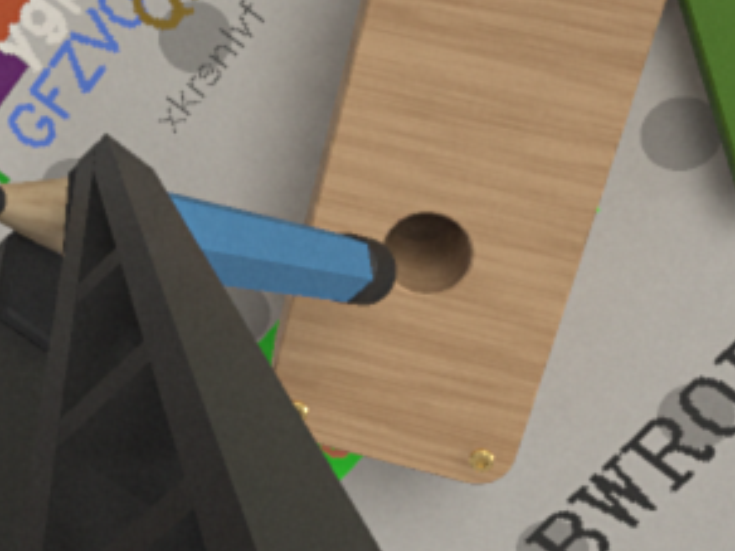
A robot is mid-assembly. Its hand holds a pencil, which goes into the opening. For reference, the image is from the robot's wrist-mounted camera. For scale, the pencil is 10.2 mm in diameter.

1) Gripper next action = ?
Tilt the pencil's rear end 20° to the right and 27° further from the camera, pivoting on its leading end. Move the pencil 9.4 mm to the right and 5.9 mm further from the camera. Then guide it straight in.
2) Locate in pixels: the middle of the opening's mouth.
[426, 254]
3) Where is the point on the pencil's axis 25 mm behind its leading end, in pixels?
[298, 259]
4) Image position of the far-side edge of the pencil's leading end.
[363, 299]
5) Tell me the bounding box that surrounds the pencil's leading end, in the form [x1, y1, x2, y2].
[340, 244, 392, 299]
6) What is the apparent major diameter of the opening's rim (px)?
90 px
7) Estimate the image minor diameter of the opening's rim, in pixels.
81 px
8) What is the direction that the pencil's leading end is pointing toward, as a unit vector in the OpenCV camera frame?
[0.53, 0.15, 0.83]
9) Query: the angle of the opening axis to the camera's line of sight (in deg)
22°
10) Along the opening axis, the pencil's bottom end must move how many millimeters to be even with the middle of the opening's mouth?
21.1 mm
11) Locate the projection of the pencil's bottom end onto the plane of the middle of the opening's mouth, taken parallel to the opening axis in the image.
[366, 222]
